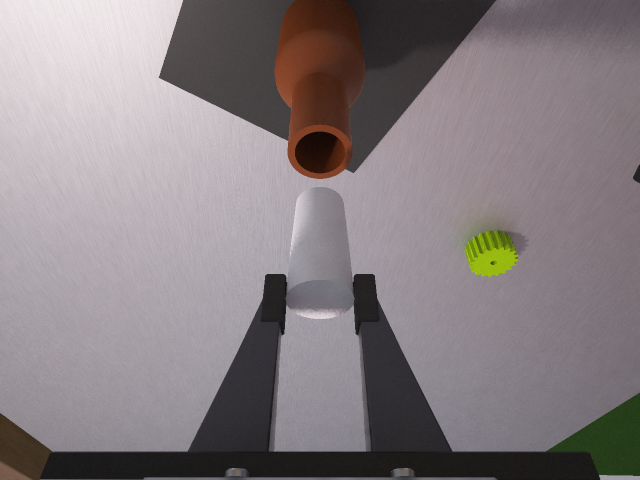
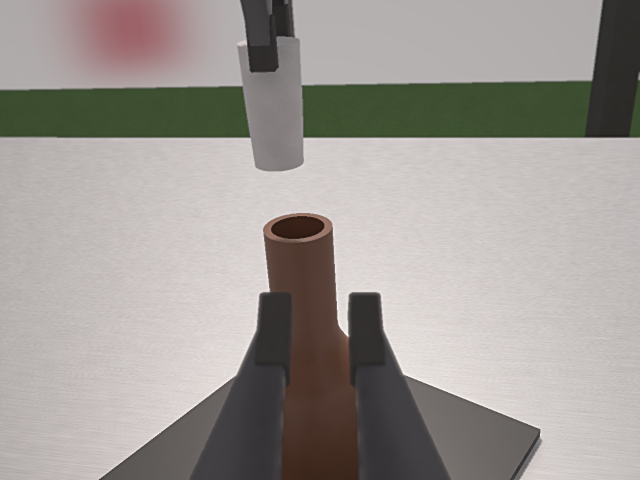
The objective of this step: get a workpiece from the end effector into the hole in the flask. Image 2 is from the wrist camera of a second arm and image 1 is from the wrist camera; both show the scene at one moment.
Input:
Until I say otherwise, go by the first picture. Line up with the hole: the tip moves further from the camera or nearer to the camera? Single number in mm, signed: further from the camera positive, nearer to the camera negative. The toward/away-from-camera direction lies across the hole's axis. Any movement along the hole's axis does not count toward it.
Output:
-5.0
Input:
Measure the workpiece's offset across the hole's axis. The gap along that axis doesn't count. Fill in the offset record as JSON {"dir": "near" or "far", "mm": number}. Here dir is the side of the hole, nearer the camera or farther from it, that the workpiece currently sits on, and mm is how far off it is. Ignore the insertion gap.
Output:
{"dir": "far", "mm": 5.0}
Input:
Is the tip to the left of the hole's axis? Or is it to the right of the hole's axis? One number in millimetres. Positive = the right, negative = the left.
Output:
0.0
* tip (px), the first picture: (319, 205)
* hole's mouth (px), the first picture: (320, 153)
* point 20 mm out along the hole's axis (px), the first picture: (320, 184)
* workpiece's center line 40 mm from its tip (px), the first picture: (319, 289)
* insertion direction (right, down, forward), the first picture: [0.00, -0.74, 0.68]
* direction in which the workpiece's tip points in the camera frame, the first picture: [0.00, -0.74, 0.68]
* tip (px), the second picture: (279, 163)
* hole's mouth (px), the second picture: (297, 227)
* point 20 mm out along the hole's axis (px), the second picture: (293, 179)
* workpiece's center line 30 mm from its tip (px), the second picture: (272, 83)
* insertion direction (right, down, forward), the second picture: [0.06, 0.90, 0.44]
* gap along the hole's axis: 26.6 mm
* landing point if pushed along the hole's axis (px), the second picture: (285, 227)
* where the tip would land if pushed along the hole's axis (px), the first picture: (319, 163)
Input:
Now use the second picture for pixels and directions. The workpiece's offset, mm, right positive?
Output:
-5.0 mm
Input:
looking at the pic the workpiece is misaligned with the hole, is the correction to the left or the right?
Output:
to the right
